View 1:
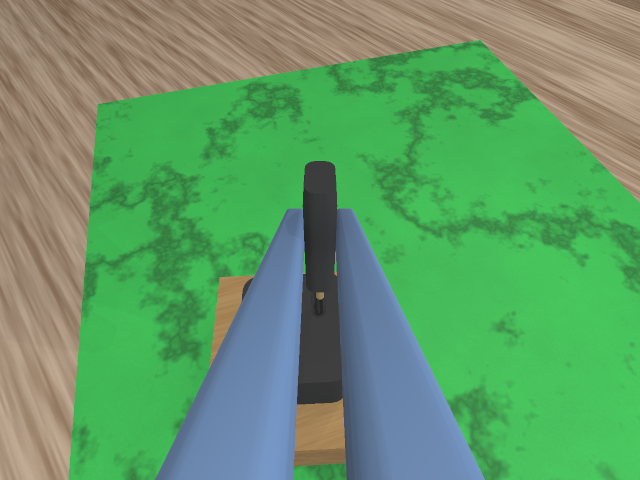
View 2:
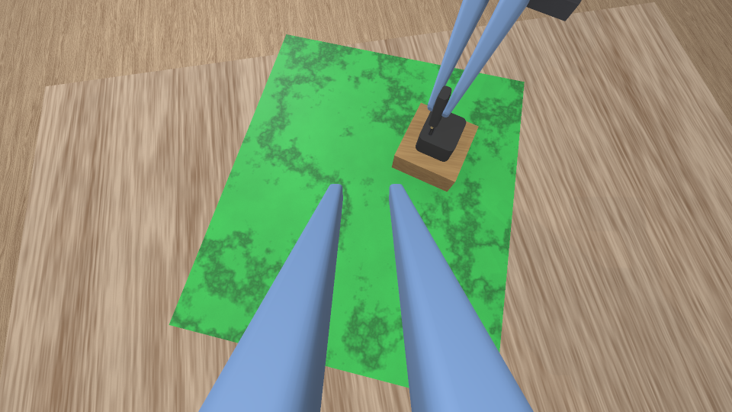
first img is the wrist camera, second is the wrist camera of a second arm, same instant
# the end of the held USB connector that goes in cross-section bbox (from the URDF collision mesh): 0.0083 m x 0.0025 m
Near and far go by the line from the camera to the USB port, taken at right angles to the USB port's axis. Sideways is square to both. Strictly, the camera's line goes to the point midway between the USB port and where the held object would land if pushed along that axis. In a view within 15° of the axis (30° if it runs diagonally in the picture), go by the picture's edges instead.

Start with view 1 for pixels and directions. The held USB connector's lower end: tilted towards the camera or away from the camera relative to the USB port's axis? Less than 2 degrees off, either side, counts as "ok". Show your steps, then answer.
If it were straight, the held USB connector would be seen about 30° from end-on
It's seen about 34° from end-on
Its top leans 34 - 30 = 4° away from the camera, so its lower end points towards the camera
Final answer: towards

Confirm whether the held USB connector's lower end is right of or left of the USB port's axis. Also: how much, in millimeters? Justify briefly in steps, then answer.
Lower end at [320, 288], USB port at [318, 303]
Gap along the axis ≈ 9.6 mm
Pushed straight in, it lands at [320, 303]
Its miss has a component of 2.0 px right
Scale that way ≈ 2.97 px/mm
Offset = 2.0 / 2.97 = 0.7 mm
Final answer: 0.7 mm right

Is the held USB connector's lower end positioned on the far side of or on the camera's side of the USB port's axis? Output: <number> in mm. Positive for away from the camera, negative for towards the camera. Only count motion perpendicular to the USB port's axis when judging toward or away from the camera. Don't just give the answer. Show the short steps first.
View 1: lower end at [320, 288], USB port at [318, 303]
View 2: lower end at [433, 125], USB port at [431, 131]
Let g be the gap along the axis, d the offset away from view 1's camera, and s the offset to the right in view 1
s ≈ 0.7 mm
In view 1 it looks 4.6 mm out along the axis: 0.47 g + 0.88 d = 4.6
In view 2 it looks 5.3 mm out along the axis: 0.55 g - 0.83 d + 0.04 s = 5.3
Solving: g = 9.7 mm, d = 0.1 mm
Final answer: 0.1
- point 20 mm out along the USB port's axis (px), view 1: [317, 271]
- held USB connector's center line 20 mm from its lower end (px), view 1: [320, 248]
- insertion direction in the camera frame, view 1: [0.02, 0.60, 0.80]
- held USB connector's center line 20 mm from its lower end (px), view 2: [437, 112]
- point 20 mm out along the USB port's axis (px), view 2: [436, 118]
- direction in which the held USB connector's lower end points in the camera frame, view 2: [0.04, 0.24, 0.97]
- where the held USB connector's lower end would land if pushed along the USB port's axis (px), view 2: [430, 130]
